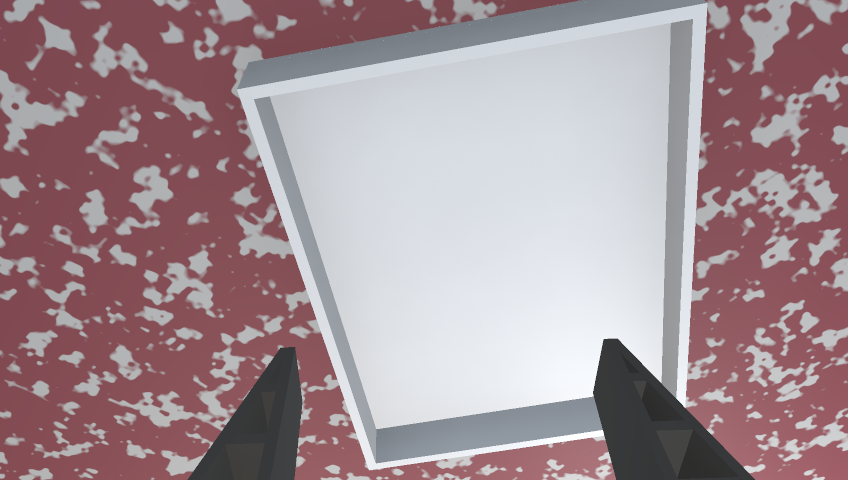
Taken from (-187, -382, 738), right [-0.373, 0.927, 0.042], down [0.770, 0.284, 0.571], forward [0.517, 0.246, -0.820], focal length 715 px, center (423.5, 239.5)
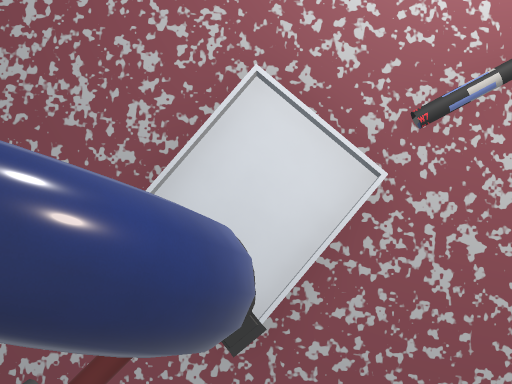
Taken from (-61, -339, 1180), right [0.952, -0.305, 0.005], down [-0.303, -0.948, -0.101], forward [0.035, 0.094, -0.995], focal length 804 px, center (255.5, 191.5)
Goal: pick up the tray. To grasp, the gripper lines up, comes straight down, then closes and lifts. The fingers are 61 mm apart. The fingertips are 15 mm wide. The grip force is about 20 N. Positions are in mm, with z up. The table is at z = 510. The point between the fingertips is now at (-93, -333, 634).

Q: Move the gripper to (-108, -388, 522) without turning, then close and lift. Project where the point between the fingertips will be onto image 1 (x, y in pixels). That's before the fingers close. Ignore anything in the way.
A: (275, 25)

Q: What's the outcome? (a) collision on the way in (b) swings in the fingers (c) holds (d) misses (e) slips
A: a

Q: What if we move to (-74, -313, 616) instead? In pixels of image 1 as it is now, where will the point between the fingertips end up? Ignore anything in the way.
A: (490, 386)
